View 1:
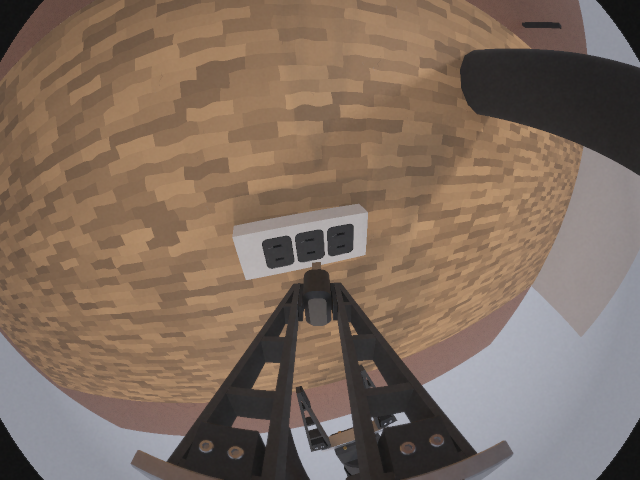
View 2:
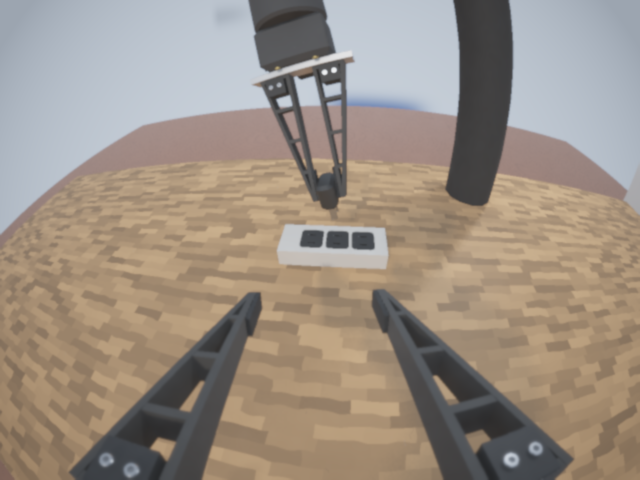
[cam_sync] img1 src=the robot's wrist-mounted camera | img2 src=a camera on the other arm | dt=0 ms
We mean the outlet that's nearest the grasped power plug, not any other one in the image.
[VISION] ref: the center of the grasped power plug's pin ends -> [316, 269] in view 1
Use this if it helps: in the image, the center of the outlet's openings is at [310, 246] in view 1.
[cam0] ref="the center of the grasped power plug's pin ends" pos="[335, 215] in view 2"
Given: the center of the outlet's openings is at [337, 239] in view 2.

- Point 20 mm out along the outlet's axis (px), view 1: [316, 260]
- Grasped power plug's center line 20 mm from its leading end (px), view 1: [317, 289]
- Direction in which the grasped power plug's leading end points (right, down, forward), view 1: [-0.03, -0.54, 0.84]
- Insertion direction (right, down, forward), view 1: [-0.26, -0.51, 0.82]
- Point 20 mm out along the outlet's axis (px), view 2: [337, 223]
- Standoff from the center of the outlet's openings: 30 mm
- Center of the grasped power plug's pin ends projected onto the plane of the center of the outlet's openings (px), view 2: [335, 239]
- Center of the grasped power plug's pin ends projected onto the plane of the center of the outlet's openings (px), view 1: [307, 247]
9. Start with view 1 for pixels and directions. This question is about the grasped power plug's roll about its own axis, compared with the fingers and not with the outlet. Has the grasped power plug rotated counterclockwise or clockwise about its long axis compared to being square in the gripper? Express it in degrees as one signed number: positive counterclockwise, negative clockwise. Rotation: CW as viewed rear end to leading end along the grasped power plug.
2
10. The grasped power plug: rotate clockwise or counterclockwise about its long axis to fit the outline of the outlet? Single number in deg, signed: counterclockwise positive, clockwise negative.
1
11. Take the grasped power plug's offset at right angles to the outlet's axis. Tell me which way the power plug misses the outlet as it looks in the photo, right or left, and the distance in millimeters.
Left, 2 millimeters
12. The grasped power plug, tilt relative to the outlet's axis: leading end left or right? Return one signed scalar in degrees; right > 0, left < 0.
13
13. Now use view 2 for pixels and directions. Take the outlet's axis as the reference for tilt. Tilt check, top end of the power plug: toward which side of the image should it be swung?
Right
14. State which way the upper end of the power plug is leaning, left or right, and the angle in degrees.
Left, 14 degrees
